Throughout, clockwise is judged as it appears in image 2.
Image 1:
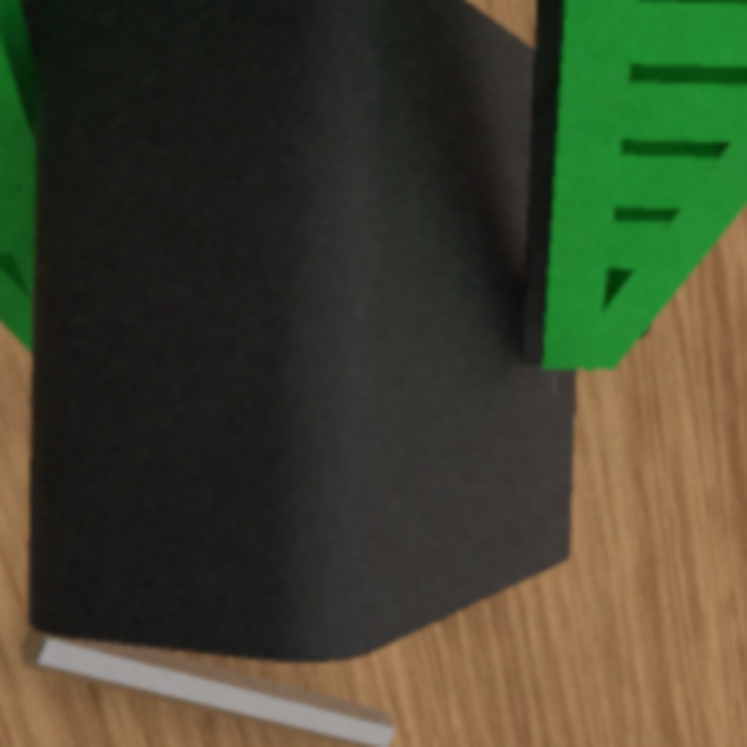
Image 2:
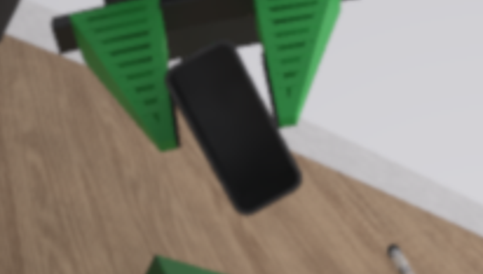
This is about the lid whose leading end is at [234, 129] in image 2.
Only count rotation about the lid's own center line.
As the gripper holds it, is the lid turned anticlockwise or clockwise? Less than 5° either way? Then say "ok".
anticlockwise
